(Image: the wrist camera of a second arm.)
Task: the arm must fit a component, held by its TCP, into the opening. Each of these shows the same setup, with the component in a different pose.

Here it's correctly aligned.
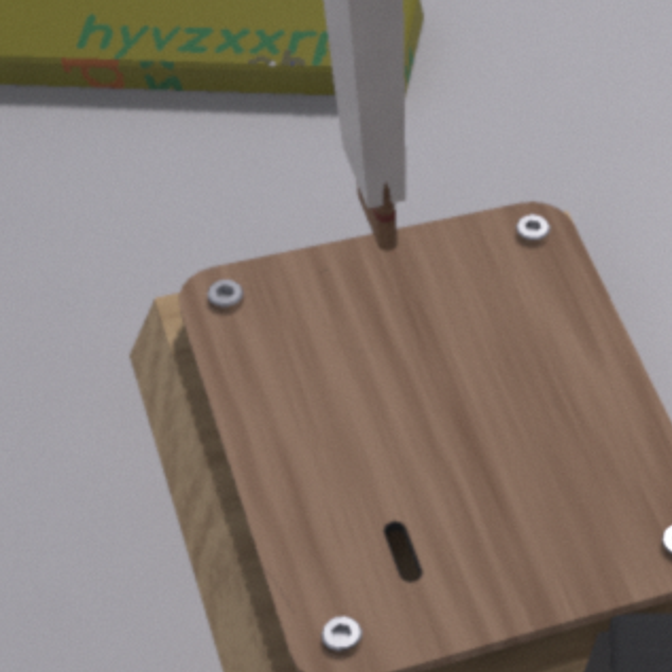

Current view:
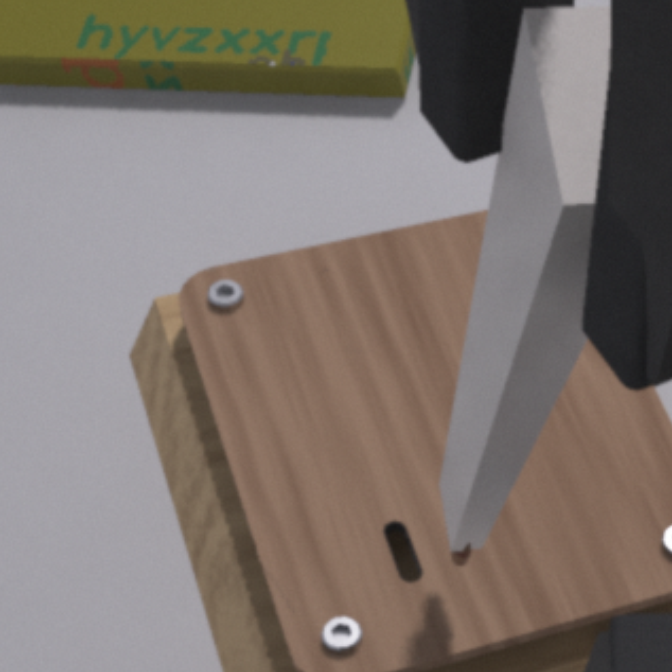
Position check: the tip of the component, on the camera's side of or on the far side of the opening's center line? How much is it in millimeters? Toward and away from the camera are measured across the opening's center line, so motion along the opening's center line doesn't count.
camera's side, 3.6 mm
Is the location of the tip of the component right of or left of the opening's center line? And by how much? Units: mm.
right, 5.6 mm
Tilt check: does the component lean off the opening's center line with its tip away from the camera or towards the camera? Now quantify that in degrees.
away, 16°
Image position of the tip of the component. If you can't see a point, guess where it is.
[455, 533]
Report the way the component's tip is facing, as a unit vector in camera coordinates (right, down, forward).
[-0.23, 0.29, 0.93]

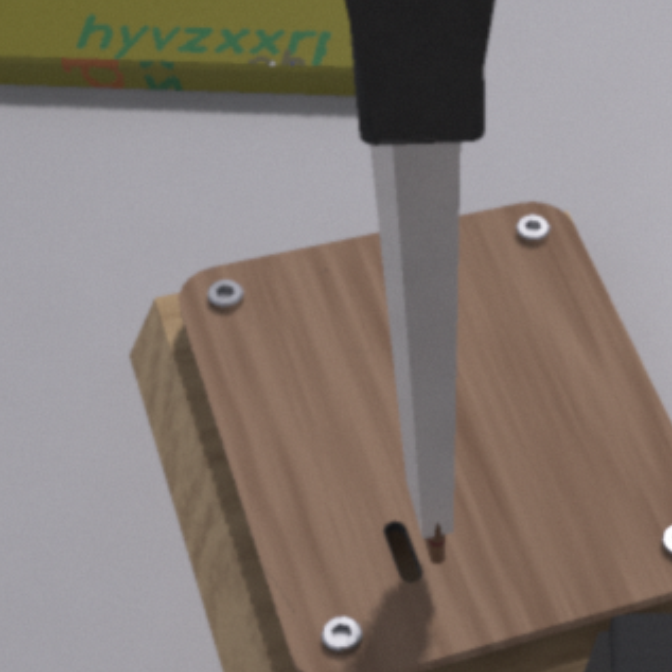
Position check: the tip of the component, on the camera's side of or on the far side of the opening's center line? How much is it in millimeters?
camera's side, 1.9 mm
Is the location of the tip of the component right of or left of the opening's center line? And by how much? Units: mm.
right, 3.1 mm
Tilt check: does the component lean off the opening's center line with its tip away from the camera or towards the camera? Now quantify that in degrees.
0°
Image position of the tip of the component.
[431, 537]
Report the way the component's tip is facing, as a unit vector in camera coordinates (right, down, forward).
[-0.10, 0.54, 0.84]

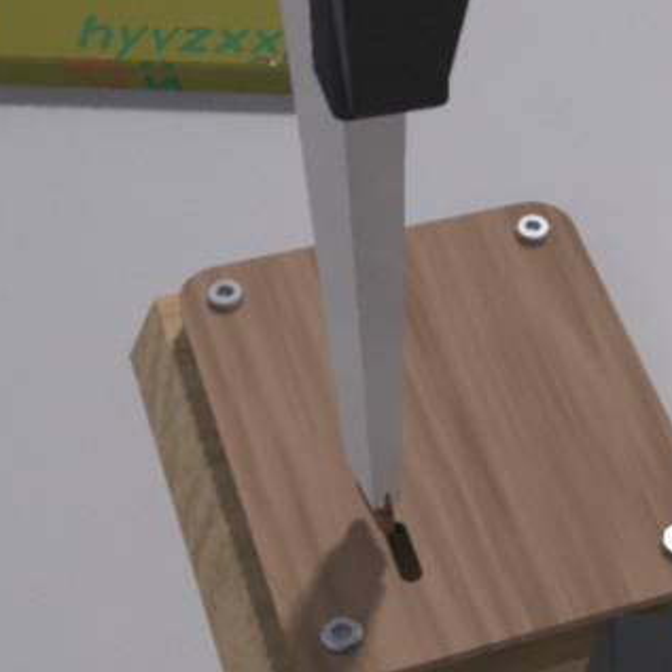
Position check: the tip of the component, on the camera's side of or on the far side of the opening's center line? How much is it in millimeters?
far side, 3.5 mm
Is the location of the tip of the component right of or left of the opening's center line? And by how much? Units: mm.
left, 2.5 mm
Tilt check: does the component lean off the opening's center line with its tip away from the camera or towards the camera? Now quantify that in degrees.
away, 1°
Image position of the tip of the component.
[375, 508]
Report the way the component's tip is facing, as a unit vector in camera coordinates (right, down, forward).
[-0.12, 0.53, 0.84]

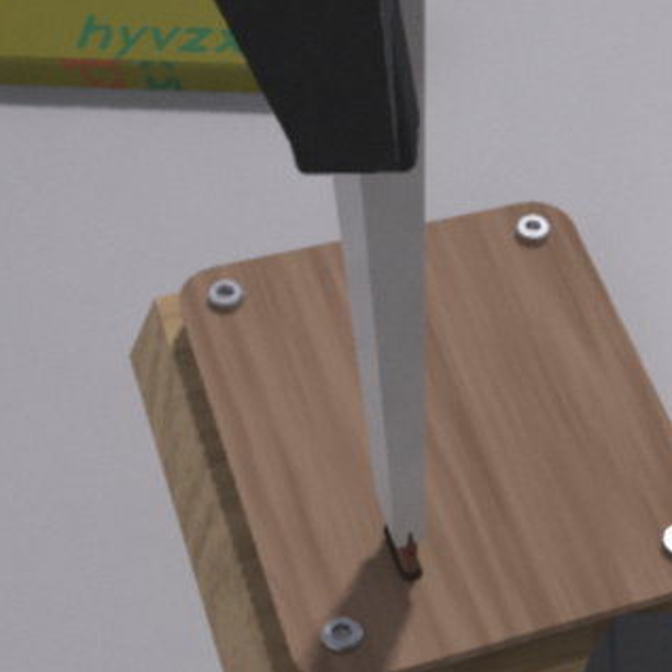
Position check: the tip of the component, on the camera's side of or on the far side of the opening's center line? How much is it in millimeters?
camera's side, 0.1 mm
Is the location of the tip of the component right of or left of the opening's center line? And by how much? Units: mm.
0.0 mm
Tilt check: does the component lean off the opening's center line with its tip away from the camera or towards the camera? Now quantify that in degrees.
0°
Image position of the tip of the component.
[402, 546]
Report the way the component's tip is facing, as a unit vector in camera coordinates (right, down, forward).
[-0.10, 0.54, 0.84]

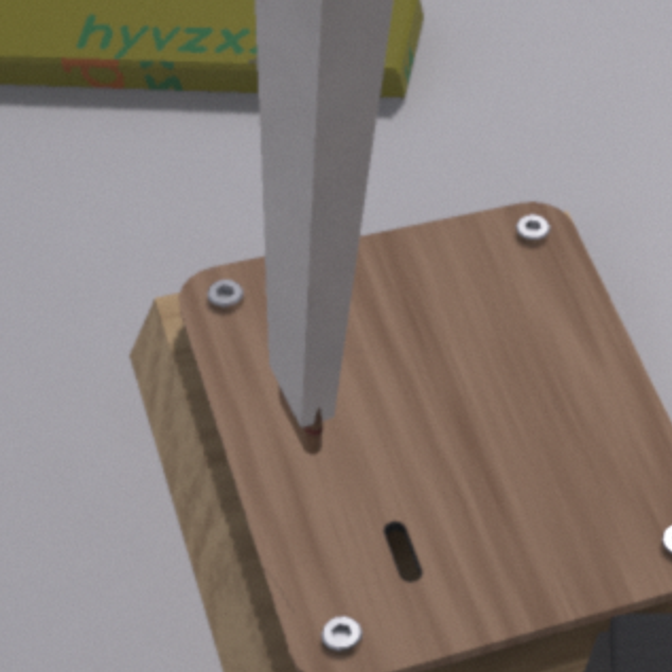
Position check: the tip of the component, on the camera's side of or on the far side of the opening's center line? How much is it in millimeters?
camera's side, 2.6 mm
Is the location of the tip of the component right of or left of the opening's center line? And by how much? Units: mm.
left, 8.7 mm
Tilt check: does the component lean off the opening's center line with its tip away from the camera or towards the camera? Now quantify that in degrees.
away, 5°
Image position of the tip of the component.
[300, 424]
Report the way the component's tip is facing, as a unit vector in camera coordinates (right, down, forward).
[-0.23, 0.47, 0.85]

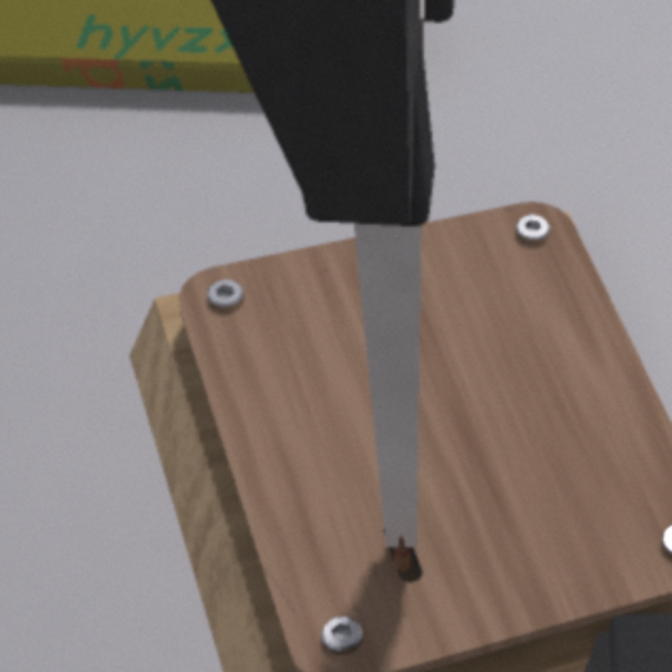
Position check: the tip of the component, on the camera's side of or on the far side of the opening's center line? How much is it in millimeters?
0.0 mm
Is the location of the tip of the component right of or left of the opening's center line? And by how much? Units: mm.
0.0 mm
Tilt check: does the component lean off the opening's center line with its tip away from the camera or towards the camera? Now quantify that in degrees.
away, 4°
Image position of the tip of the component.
[402, 542]
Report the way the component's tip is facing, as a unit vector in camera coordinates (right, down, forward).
[-0.13, 0.47, 0.87]

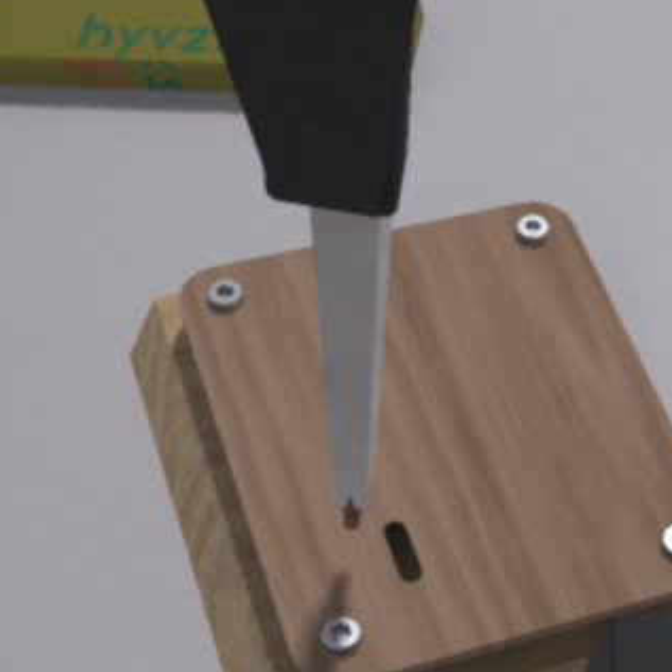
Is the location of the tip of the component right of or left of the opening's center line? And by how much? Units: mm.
left, 4.4 mm
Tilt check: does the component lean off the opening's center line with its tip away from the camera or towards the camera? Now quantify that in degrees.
away, 9°
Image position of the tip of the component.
[355, 499]
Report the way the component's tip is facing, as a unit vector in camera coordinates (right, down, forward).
[-0.18, 0.40, 0.90]
